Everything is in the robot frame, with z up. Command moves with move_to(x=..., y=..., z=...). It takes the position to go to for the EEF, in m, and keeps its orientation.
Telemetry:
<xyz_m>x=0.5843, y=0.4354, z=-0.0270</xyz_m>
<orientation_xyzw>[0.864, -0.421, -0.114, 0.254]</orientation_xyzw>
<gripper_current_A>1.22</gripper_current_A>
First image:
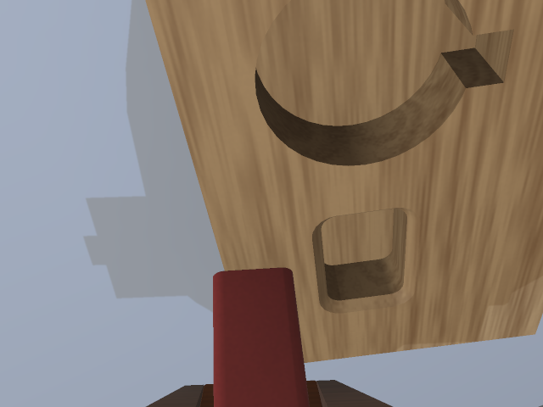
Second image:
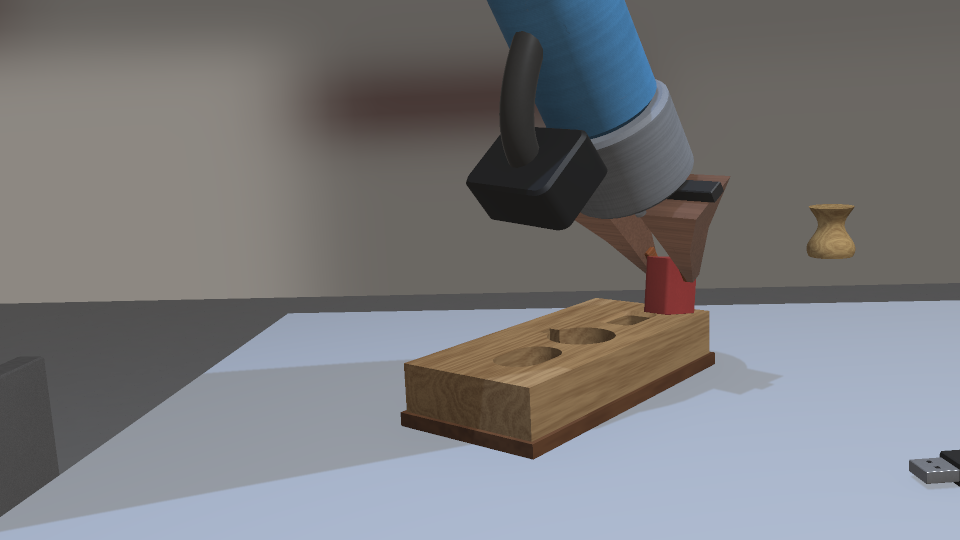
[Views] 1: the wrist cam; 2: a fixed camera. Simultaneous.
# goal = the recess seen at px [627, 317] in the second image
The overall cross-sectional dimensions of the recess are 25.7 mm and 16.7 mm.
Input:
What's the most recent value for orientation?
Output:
[0.864, -0.421, -0.114, 0.254]

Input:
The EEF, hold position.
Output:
move_to(x=0.5843, y=0.4354, z=-0.0270)
